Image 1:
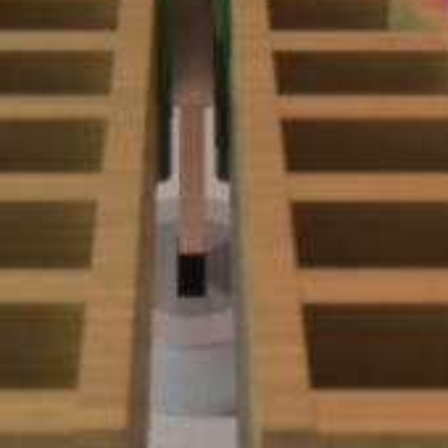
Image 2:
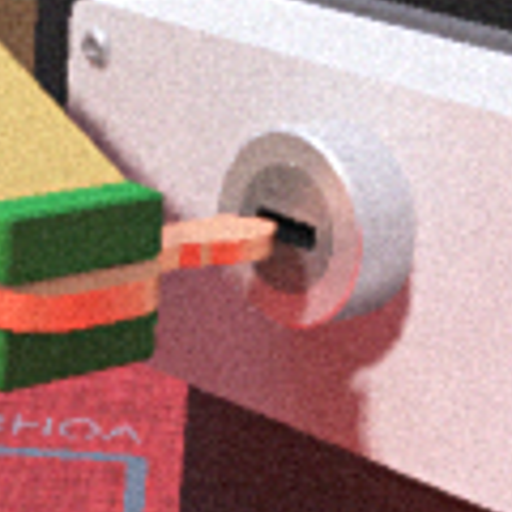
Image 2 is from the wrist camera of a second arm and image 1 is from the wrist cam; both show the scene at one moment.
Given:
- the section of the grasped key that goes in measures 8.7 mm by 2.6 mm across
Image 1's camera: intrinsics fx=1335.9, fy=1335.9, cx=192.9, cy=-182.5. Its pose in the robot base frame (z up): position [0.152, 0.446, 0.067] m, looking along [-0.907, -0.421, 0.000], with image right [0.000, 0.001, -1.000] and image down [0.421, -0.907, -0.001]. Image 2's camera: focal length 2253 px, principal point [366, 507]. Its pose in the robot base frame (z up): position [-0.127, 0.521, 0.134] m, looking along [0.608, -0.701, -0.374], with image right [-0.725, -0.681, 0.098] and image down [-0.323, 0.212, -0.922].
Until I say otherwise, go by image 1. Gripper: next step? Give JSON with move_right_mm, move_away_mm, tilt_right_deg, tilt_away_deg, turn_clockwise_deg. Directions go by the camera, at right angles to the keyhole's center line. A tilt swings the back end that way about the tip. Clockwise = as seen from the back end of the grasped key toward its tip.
{"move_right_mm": 0.0, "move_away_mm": 0.1, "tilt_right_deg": 0, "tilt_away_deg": 0, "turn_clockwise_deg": 0}
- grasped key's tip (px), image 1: [191, 244]
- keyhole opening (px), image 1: [191, 265]
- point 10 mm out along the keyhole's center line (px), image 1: [191, 190]
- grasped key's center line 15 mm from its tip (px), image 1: [192, 128]
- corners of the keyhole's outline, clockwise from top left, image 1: [177, 235], [206, 235], [206, 297], [176, 297]
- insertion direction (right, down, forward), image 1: [0.00, 0.91, 0.41]
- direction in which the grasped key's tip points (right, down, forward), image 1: [-0.01, 0.91, 0.41]
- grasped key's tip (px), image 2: [267, 232]
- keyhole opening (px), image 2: [285, 229]
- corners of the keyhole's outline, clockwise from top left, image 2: [257, 205], [316, 225], [314, 253], [255, 232]
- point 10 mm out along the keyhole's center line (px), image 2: [222, 241]
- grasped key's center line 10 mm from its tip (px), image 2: [202, 244]
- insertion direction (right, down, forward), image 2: [0.67, -0.22, 0.71]
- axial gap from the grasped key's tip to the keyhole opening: 2.9 mm
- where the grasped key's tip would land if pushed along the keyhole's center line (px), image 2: [285, 229]
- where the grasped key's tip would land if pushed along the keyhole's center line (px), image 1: [191, 266]
